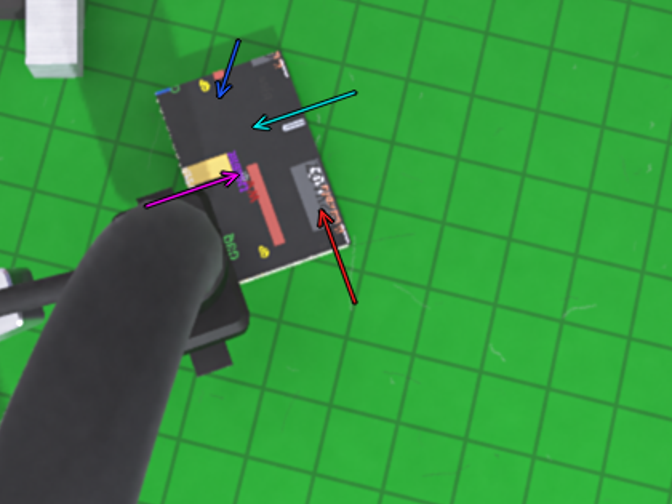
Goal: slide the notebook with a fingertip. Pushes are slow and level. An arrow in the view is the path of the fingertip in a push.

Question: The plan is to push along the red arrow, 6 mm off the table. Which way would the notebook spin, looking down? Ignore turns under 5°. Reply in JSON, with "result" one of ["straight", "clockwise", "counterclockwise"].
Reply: {"result": "counterclockwise"}
